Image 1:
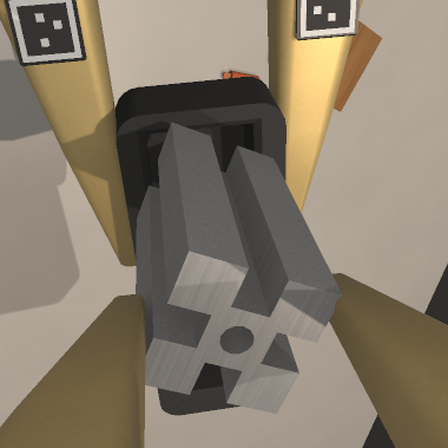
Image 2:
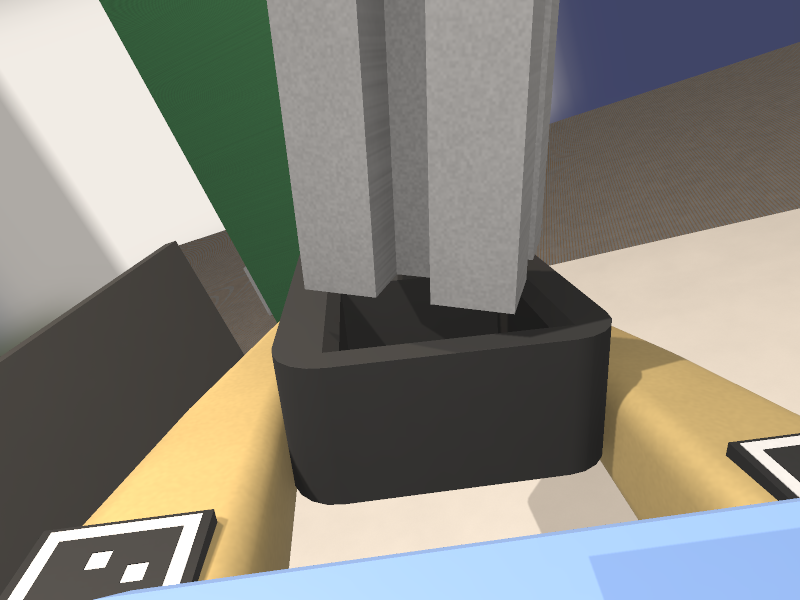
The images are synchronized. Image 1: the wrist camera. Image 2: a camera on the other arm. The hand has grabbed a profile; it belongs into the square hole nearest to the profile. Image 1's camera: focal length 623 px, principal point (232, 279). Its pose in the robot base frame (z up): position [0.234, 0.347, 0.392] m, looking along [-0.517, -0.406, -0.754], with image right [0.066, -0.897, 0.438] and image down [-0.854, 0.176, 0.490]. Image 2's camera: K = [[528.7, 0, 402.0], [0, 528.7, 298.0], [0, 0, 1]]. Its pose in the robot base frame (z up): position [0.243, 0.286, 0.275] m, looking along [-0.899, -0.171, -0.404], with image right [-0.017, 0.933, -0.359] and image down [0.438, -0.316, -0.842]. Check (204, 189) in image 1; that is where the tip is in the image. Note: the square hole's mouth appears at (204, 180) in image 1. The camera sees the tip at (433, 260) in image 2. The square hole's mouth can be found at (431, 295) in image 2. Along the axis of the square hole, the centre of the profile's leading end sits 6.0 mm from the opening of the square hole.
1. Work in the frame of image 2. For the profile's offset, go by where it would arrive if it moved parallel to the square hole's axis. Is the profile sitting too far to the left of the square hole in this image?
No

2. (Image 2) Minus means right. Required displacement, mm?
0.8 mm

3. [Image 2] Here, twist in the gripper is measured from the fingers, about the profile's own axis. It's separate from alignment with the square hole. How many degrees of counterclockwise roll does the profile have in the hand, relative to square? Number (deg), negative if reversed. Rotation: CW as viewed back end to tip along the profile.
-25

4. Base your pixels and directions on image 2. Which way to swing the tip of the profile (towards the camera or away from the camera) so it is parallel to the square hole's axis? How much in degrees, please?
towards, 5 degrees

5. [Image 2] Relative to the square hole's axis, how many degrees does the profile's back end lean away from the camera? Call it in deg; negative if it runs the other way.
-5

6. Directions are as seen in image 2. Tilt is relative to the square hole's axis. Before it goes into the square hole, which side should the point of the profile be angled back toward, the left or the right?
It should be angled back toward the right.

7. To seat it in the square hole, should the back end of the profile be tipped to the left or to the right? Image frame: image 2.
left

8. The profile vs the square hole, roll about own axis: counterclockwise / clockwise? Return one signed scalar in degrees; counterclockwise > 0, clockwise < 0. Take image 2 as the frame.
-25

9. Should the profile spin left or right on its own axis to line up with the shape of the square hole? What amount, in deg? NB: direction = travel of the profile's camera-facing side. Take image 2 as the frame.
right, 25 degrees
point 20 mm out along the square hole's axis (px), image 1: (213, 216)
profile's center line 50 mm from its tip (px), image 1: (224, 283)
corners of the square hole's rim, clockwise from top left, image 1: (144, 137), (254, 125), (256, 219), (157, 231)
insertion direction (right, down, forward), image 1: [-0.15, -0.60, 0.79]
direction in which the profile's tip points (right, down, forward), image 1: [-0.13, -0.52, 0.84]
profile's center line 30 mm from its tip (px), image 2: (430, 53)
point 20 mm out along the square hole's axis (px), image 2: (423, 171)
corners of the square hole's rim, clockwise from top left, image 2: (339, 276), (497, 260), (555, 320), (337, 344)
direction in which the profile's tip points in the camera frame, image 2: [0.04, 0.90, 0.44]
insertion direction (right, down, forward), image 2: [0.07, 0.93, 0.35]
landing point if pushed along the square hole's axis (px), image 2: (435, 295)
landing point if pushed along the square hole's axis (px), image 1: (201, 179)
